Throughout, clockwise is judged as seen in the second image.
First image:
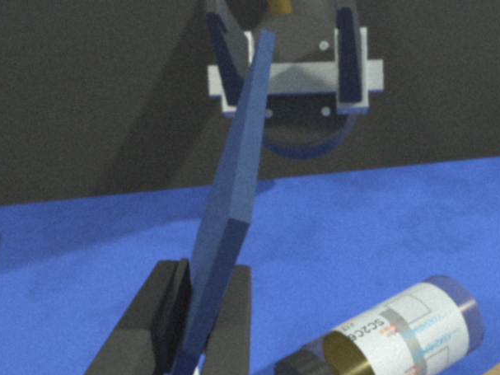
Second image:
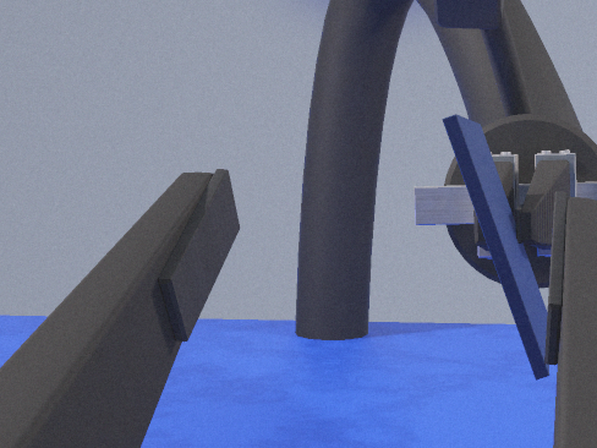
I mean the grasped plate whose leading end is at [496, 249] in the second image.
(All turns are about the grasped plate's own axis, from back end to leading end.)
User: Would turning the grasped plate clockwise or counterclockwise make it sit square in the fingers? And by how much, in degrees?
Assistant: 18° clockwise
